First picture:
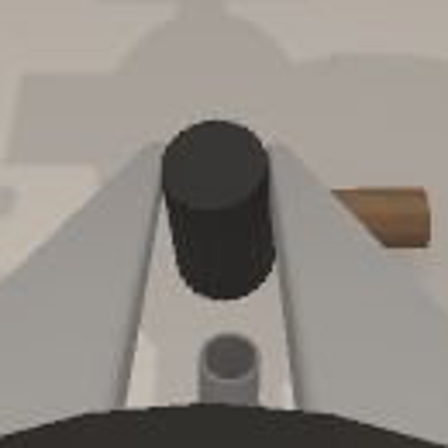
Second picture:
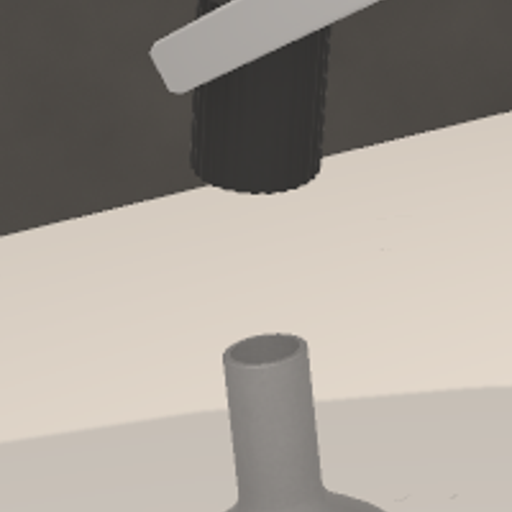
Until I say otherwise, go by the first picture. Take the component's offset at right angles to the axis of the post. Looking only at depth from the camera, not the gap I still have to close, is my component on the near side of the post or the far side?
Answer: It's on the near side.

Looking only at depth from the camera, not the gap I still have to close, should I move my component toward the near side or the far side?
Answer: Toward the far side.

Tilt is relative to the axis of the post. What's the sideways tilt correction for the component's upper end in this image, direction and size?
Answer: Right, 6°

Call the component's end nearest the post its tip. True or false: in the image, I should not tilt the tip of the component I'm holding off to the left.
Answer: False

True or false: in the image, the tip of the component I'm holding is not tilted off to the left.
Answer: True

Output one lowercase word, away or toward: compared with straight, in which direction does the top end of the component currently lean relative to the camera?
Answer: toward

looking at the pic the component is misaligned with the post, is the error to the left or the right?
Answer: to the left

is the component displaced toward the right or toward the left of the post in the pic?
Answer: toward the left
